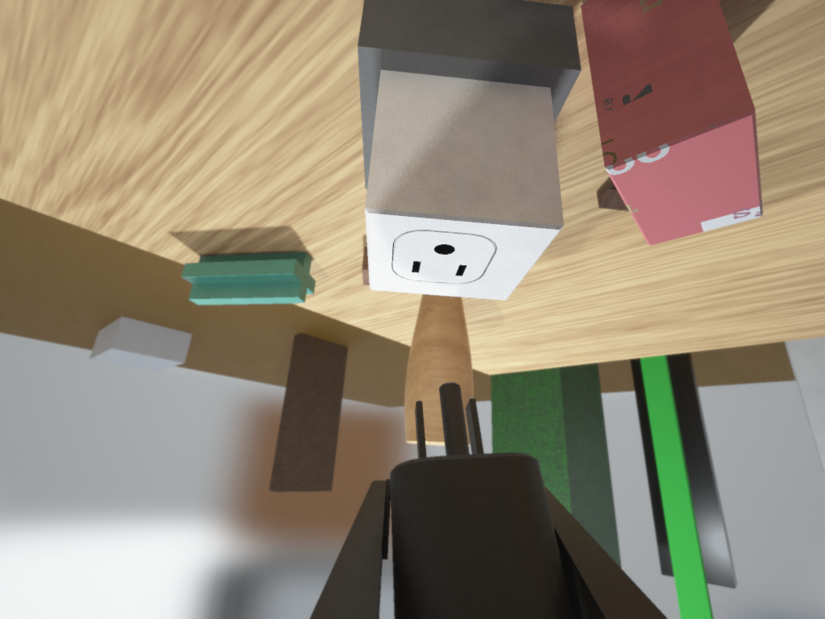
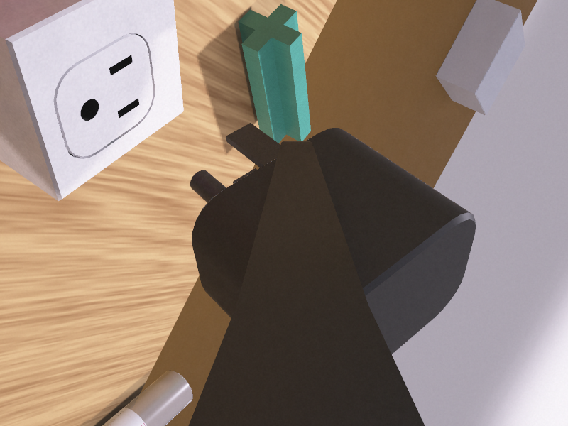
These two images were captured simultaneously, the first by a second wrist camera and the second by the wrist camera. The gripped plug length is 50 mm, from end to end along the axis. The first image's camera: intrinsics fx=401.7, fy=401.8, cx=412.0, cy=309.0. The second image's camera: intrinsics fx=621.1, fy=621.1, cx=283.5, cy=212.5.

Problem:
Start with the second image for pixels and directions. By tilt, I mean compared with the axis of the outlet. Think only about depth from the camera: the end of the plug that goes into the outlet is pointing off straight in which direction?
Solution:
Away from the camera
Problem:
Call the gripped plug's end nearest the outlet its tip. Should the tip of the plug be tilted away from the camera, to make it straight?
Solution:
No
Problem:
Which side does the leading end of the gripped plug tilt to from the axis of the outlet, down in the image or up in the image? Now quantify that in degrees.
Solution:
Up, 7°
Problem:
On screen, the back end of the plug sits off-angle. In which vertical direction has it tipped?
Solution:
Down
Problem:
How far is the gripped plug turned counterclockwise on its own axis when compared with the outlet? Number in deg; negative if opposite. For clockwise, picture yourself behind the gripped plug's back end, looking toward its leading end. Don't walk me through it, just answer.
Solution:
2
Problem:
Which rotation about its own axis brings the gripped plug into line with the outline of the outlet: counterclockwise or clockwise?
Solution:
Clockwise
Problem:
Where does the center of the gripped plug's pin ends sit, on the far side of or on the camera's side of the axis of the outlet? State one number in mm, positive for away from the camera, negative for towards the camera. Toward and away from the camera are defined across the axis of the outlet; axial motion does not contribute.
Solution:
-2.8
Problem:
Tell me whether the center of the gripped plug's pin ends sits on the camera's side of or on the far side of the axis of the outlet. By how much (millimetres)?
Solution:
Camera's side, 2.8 mm
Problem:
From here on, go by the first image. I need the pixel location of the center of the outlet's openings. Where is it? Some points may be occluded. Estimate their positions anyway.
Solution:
(441, 260)
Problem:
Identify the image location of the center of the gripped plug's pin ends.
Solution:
(446, 395)
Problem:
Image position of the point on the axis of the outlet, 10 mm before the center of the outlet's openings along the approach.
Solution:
(440, 294)
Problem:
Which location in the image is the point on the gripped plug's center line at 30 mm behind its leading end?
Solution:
(463, 544)
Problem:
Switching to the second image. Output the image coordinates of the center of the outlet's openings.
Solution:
(109, 97)
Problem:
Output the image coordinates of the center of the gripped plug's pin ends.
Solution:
(221, 165)
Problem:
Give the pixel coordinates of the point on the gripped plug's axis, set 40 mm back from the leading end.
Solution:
(356, 277)
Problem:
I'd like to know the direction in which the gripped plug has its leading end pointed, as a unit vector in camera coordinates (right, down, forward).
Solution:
[-0.65, -0.53, 0.55]
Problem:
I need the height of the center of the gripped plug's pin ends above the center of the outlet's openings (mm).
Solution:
36.4 mm
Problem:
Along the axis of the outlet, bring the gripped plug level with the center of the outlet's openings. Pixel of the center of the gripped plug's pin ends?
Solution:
(100, 95)
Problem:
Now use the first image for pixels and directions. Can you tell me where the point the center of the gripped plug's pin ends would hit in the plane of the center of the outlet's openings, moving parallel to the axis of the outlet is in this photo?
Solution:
(449, 257)
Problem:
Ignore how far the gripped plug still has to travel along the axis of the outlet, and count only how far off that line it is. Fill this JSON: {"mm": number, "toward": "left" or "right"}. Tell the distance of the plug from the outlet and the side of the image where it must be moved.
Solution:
{"mm": 2.2, "toward": "left"}
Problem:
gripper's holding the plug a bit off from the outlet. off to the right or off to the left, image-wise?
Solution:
to the right
